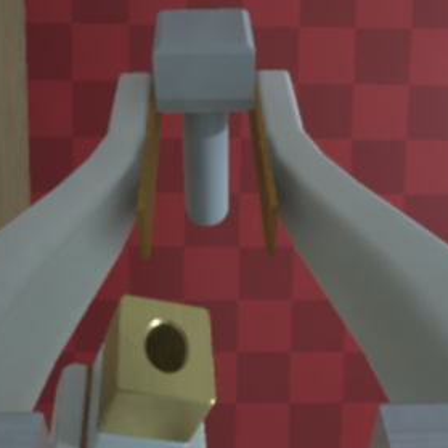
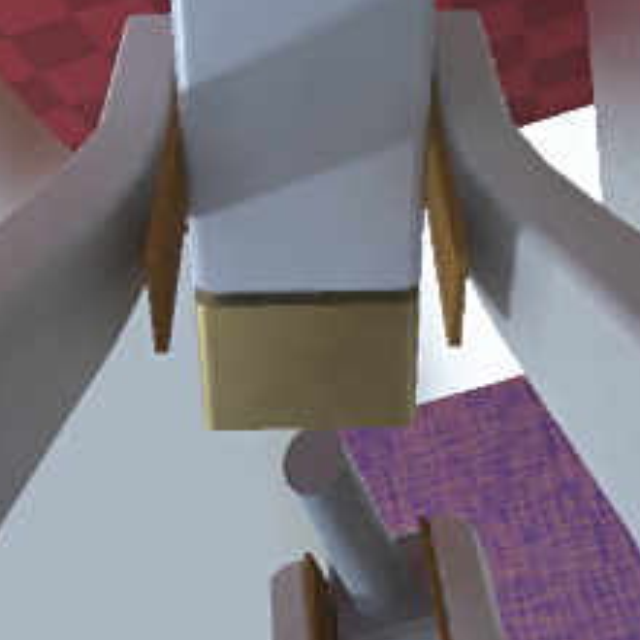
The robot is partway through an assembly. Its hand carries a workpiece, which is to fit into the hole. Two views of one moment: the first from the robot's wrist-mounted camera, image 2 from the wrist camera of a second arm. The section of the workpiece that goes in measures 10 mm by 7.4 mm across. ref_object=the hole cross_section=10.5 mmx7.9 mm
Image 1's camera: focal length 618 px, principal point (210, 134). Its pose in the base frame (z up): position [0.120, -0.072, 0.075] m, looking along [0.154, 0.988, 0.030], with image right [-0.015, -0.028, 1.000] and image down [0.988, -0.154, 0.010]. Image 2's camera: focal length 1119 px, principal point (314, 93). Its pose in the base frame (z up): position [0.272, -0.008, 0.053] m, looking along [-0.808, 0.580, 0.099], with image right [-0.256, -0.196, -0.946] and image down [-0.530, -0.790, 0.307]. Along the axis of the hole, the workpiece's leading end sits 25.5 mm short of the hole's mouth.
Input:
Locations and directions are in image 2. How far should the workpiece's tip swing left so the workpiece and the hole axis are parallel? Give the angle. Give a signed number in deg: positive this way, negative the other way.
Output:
-20

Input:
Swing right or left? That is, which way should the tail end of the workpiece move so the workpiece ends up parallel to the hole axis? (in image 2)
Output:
left

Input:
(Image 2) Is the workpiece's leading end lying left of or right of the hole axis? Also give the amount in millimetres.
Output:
right, 0.4 mm

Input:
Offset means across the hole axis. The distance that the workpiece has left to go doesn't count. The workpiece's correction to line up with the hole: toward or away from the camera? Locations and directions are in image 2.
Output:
Toward

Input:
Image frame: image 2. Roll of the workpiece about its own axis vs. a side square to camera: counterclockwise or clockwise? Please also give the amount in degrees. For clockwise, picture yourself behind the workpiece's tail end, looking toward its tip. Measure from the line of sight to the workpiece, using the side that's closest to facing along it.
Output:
counterclockwise, 18°
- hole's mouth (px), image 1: (166, 345)
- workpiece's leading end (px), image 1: (206, 206)
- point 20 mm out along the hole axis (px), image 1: (202, 273)
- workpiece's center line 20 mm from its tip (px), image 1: (204, 110)
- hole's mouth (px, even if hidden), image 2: (308, 348)
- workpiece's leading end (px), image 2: (313, 459)
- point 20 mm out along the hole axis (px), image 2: (310, 500)
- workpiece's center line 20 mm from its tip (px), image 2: (371, 567)
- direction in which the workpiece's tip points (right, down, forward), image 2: [-0.35, -0.81, -0.48]
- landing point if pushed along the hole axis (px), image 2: (311, 276)
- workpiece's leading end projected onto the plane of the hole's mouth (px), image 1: (164, 298)
